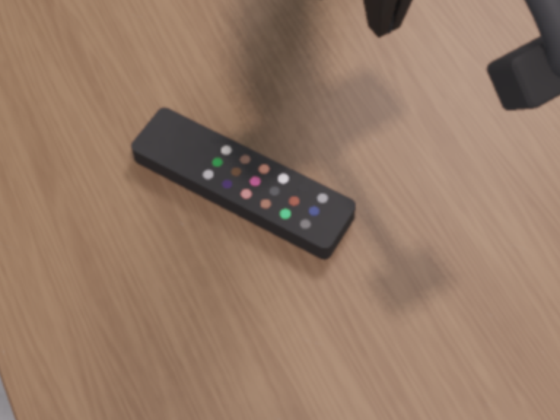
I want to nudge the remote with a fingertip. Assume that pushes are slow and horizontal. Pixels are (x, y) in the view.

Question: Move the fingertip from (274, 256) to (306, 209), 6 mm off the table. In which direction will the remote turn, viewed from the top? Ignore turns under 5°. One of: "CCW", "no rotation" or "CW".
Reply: CCW
